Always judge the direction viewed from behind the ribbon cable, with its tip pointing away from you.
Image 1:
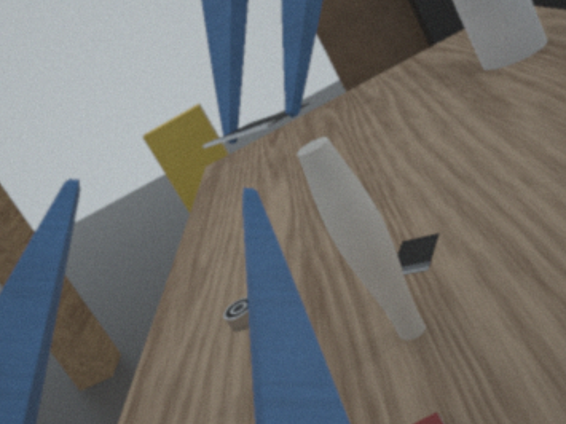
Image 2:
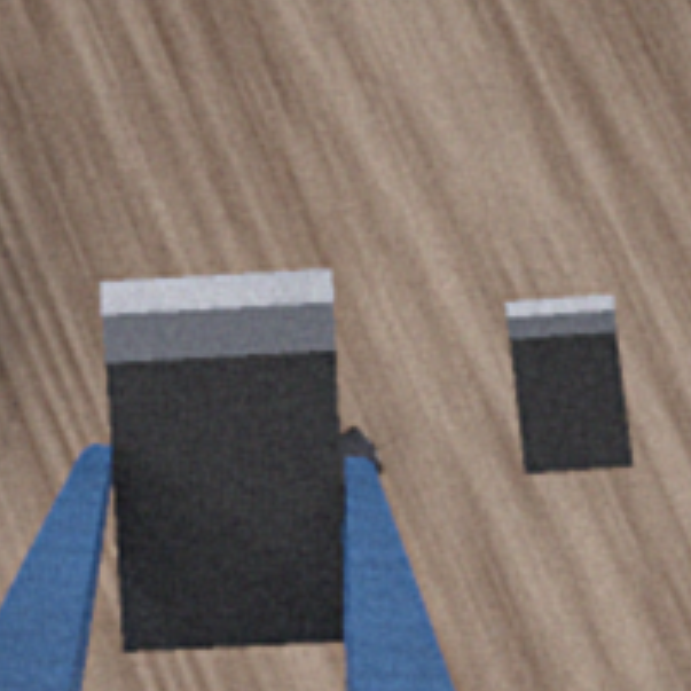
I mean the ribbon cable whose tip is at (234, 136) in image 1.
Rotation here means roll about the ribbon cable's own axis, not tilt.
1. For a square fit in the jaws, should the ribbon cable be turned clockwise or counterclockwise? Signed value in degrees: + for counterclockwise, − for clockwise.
-6
